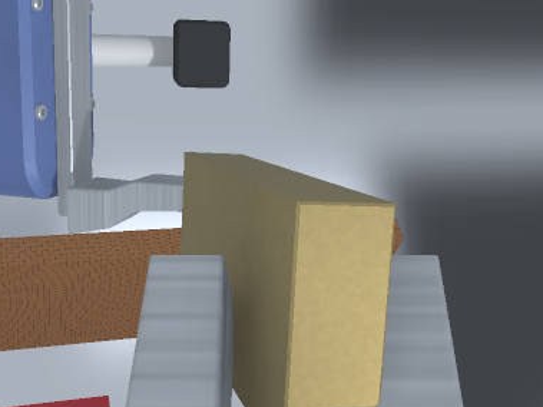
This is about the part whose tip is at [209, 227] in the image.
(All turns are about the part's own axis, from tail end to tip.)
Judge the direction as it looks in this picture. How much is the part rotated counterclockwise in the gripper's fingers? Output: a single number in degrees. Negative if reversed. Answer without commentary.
-3.6
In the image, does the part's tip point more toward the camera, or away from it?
Away
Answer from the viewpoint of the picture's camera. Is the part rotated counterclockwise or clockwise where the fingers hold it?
Clockwise
